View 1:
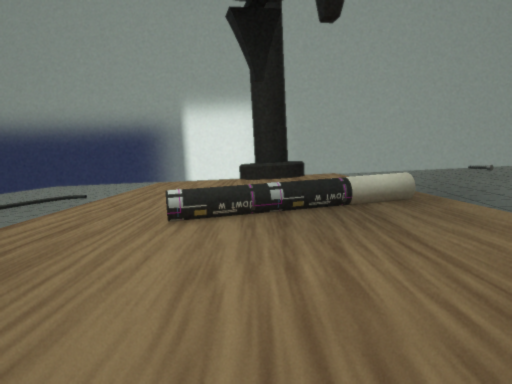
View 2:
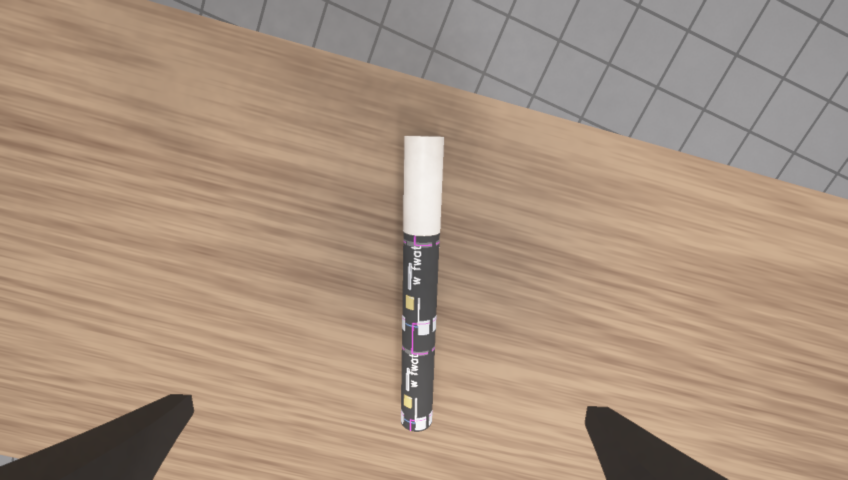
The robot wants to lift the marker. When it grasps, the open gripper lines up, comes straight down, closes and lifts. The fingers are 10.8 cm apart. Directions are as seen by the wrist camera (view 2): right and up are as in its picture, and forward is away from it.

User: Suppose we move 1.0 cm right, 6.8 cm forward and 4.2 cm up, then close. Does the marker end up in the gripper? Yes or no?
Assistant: Yes

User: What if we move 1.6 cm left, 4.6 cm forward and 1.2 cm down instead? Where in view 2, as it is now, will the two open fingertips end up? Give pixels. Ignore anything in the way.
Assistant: (223, 383) and (496, 390)
